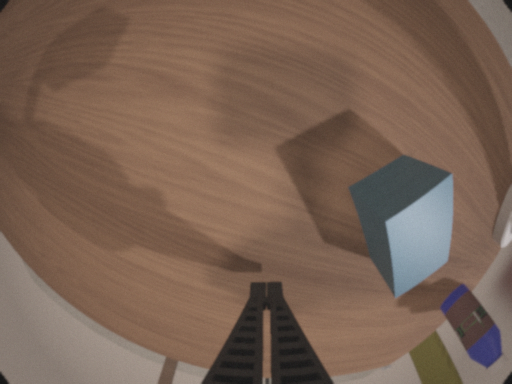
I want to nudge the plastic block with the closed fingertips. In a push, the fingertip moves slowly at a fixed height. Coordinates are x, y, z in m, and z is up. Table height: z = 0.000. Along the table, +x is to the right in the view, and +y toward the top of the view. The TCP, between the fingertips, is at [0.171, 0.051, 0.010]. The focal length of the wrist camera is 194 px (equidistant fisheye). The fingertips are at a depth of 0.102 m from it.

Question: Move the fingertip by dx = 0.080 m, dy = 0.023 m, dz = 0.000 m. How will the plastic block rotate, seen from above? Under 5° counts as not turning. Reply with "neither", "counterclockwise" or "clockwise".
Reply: counterclockwise

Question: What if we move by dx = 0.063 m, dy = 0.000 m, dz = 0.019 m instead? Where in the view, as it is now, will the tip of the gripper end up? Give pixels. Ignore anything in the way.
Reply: [377, 300]
